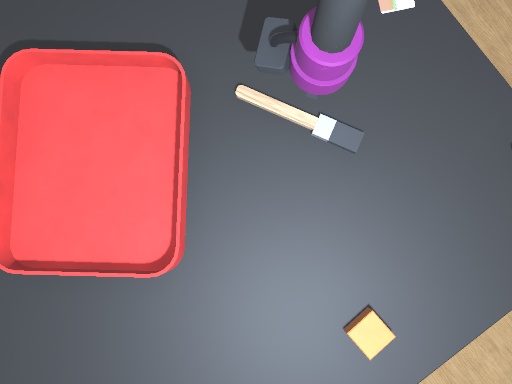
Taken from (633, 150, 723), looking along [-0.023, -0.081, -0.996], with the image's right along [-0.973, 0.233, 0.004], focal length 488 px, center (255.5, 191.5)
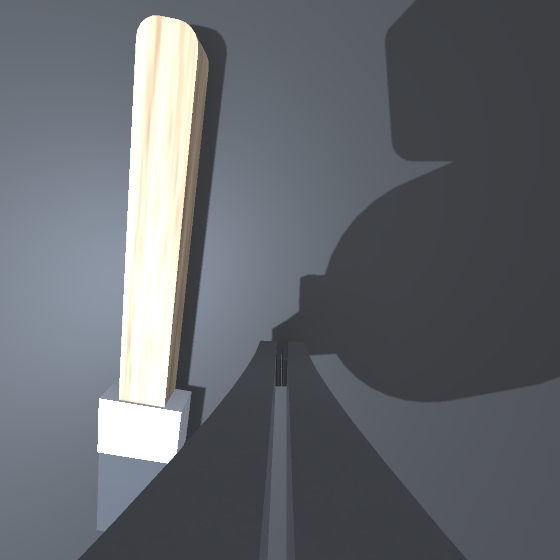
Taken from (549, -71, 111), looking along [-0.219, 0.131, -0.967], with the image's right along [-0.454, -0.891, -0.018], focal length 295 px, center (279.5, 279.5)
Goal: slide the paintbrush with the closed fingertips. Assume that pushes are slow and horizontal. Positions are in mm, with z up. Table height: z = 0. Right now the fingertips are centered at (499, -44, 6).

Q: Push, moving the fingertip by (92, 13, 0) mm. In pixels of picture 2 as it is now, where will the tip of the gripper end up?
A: (119, 142)

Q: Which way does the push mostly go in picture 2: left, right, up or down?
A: up

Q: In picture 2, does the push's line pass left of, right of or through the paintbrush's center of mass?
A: Right of it

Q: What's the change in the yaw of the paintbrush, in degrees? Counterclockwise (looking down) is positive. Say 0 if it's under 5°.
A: 15

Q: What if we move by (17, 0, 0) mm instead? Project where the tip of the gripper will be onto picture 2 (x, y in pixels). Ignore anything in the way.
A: (261, 316)
